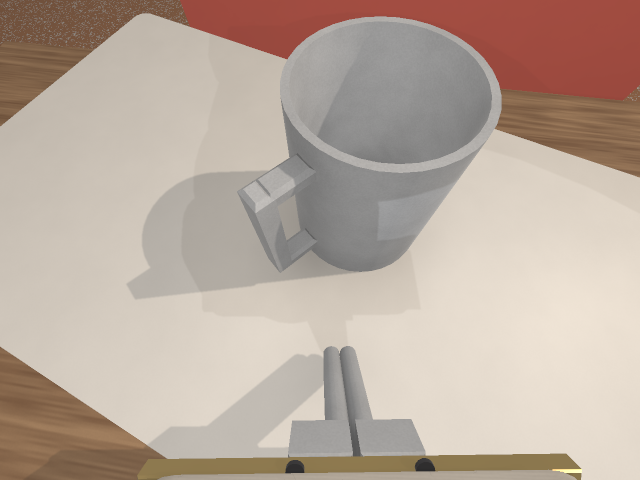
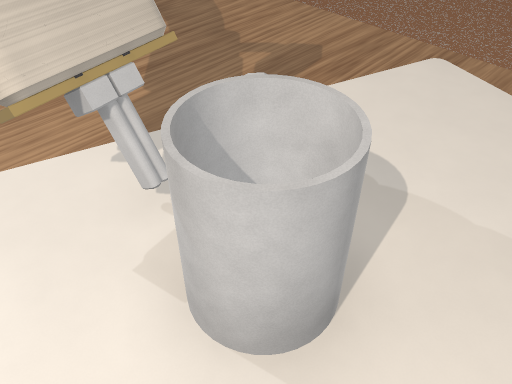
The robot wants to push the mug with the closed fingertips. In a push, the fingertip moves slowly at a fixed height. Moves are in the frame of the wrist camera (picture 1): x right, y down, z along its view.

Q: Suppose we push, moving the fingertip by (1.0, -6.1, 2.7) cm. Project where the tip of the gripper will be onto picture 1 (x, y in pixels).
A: (352, 245)

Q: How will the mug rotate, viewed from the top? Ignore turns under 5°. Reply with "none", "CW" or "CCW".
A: none

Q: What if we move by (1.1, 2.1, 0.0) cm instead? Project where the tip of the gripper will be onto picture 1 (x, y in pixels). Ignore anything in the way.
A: (359, 399)

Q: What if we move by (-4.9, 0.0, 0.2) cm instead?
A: (248, 358)
